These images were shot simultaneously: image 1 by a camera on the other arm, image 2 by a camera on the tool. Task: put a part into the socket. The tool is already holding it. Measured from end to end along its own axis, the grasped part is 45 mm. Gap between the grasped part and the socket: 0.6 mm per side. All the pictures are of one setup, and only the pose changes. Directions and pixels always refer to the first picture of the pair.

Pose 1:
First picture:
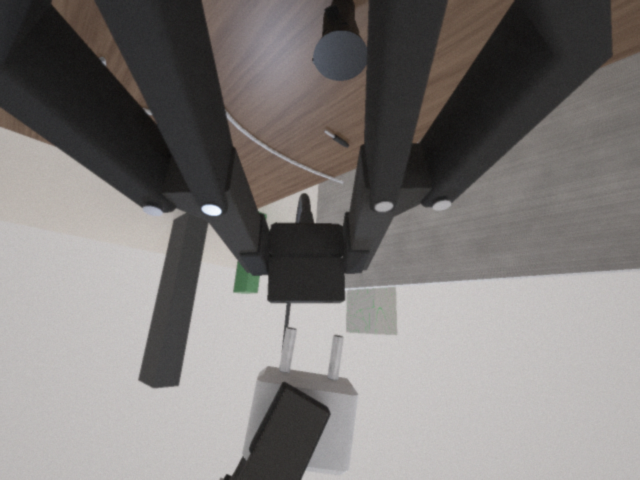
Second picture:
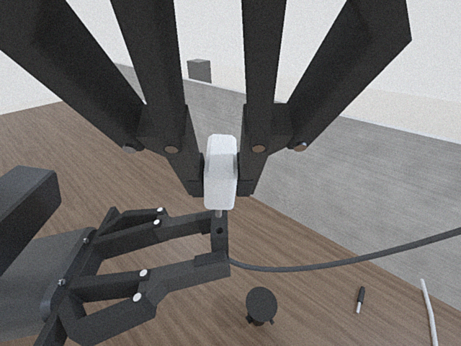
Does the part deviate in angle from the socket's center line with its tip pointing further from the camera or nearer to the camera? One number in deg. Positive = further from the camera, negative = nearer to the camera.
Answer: -4
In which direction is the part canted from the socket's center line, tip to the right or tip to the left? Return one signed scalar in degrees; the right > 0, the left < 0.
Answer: +10
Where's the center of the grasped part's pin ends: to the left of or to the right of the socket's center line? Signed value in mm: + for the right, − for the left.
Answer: +4
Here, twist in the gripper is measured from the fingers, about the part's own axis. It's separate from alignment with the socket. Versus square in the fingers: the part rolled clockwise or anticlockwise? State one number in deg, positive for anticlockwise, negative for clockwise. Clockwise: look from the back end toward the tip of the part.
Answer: 0
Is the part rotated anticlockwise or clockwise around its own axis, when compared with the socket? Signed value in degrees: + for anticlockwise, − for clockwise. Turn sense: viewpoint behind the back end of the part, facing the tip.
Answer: -1
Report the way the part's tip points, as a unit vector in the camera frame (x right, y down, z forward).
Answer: [0.16, -0.96, 0.23]

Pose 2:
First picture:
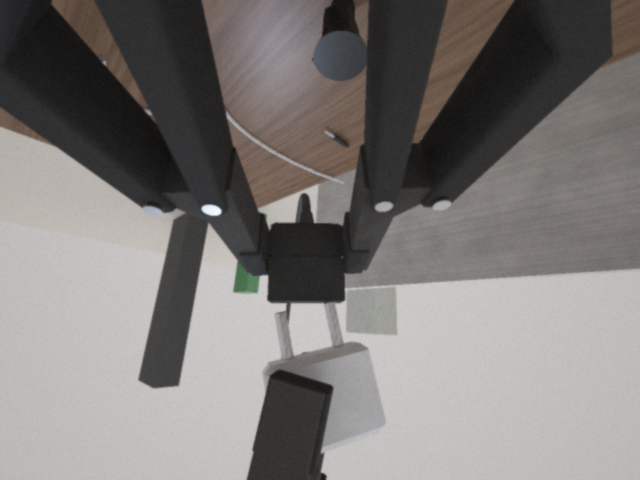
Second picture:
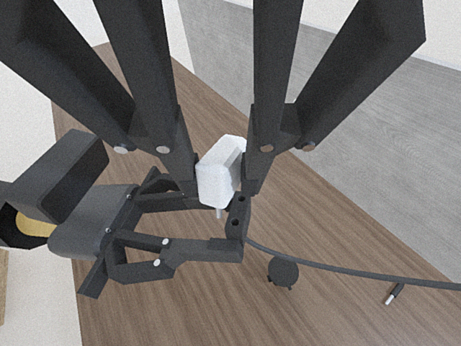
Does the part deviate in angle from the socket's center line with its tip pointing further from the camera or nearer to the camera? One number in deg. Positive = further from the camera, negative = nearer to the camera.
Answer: -2
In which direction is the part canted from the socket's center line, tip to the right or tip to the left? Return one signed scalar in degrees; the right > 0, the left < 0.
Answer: -12
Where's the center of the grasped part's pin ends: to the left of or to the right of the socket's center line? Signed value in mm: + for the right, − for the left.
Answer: 0
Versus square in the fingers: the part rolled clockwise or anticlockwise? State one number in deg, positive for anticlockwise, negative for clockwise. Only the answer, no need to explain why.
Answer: -23
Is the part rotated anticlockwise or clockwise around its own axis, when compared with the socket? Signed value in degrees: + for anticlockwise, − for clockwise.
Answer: -8
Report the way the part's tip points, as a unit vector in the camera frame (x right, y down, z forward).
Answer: [-0.21, -0.95, 0.25]
